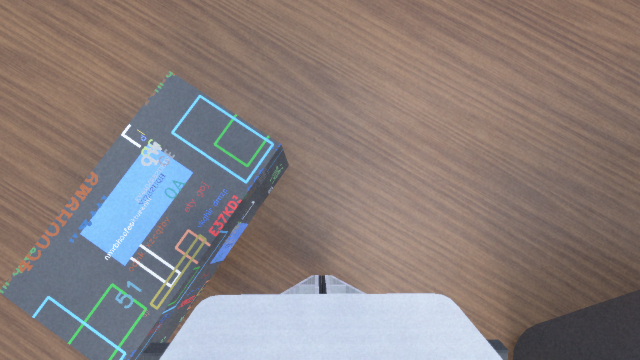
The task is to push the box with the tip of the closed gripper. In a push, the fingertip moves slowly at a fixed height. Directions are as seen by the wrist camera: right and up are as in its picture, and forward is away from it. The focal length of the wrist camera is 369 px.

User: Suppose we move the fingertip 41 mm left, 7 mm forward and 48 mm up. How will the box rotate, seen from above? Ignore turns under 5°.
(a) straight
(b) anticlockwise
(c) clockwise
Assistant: b
